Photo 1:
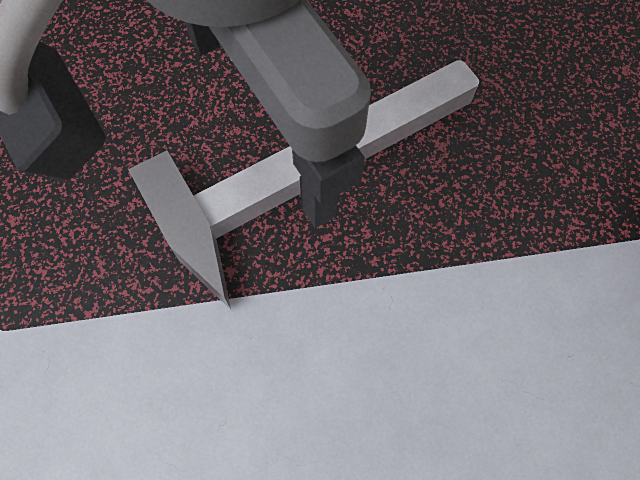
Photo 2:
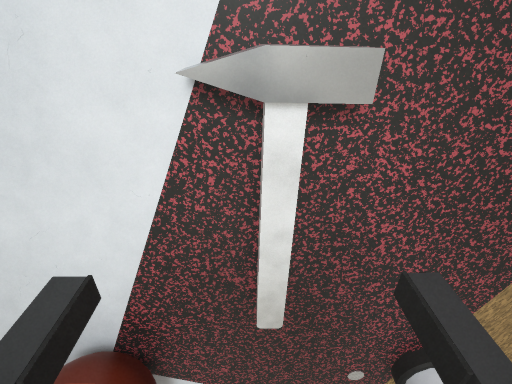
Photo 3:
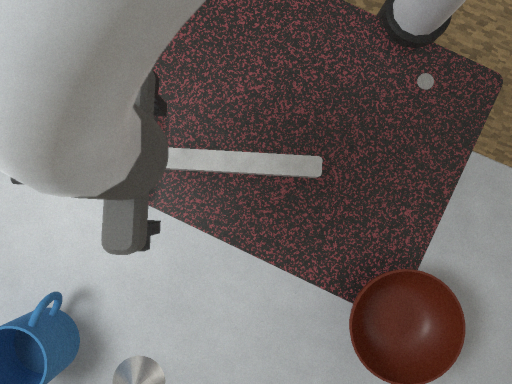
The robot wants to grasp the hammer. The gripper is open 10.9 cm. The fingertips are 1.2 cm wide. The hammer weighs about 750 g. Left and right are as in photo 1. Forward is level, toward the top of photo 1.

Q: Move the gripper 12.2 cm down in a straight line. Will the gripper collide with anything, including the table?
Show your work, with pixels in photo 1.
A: Path of the gripper's tip: [258, 123] to [274, 216]
Height above the table: 13.0 cm to 0.8 cm
Nothing is in the way.
Answer: No.
